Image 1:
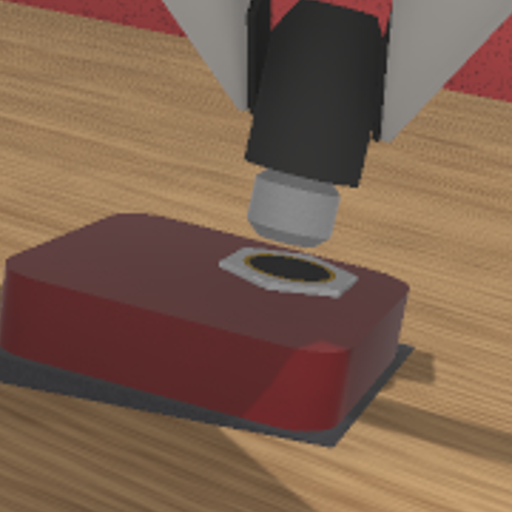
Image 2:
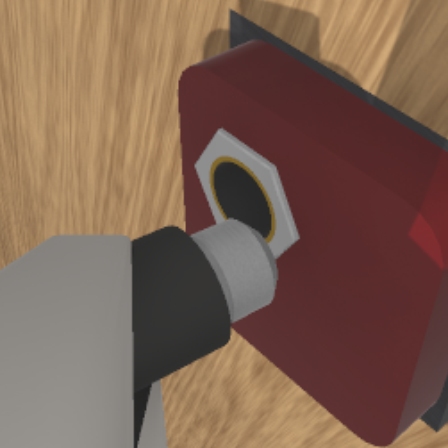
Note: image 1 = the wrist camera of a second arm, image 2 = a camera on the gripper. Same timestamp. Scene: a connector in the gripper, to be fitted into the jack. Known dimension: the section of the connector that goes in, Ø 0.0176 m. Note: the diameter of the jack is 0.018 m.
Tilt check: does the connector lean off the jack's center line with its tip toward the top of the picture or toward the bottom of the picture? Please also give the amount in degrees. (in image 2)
7° down
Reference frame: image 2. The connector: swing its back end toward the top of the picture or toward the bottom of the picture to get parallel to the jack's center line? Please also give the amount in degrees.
7° down
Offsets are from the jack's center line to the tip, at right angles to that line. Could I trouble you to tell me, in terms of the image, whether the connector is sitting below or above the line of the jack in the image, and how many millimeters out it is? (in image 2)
Below, 11.0 mm
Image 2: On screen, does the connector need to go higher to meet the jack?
Yes
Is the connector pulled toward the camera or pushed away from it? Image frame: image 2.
pulled
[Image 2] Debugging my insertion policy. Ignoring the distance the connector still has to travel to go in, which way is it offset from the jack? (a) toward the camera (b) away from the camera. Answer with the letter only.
a
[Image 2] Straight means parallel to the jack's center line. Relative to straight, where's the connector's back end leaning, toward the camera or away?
It's leaning away from the camera.
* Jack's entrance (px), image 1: (290, 268)
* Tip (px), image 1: (286, 240)
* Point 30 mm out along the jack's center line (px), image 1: (314, 132)
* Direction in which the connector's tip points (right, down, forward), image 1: [-0.24, 0.95, 0.19]
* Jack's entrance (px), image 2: (241, 201)
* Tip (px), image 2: (258, 257)
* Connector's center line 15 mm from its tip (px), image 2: (189, 289)
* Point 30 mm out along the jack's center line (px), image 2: (120, 271)
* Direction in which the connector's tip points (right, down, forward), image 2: [0.77, -0.40, 0.50]
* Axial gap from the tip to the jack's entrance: 9.8 mm
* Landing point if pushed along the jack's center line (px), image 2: (295, 234)
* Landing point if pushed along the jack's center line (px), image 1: (277, 285)
